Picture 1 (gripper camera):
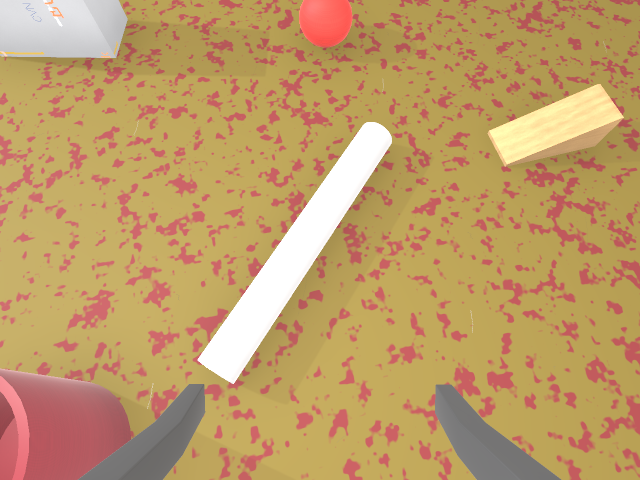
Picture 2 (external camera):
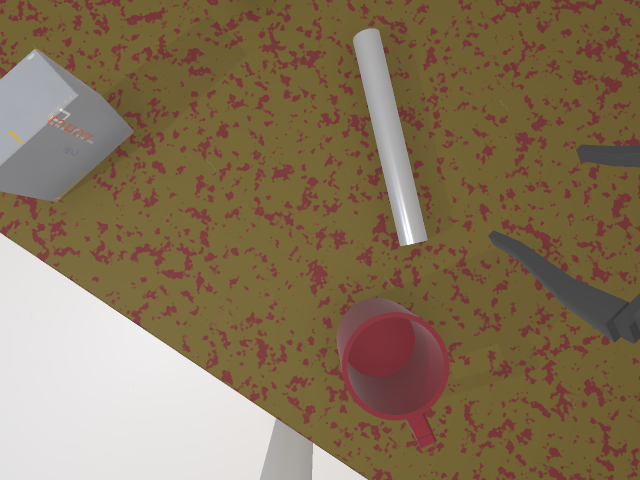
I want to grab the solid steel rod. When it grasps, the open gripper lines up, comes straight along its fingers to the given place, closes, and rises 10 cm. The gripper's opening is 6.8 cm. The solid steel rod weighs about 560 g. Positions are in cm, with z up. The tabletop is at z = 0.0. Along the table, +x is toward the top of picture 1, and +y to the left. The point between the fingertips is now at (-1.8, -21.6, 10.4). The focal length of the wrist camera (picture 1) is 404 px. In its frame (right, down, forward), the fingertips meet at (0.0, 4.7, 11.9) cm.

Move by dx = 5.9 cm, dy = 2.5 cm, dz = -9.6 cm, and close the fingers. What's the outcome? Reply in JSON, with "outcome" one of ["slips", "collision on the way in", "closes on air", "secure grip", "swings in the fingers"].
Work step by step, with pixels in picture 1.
Open fingertips: (215, 295) and (335, 295)
Their height above the table: 0.8 cm
Way in: clear.
The fingers overlap it by 2.0 cm from their tips.
Width at the pads: 3.2 cm
Once gripped, the pads press on it about 30° from head-on.
Weight: about 560 g
Center of mass: (306, 238)
That's more twist than the pads can resist.
Answer: {"outcome": "swings in the fingers"}
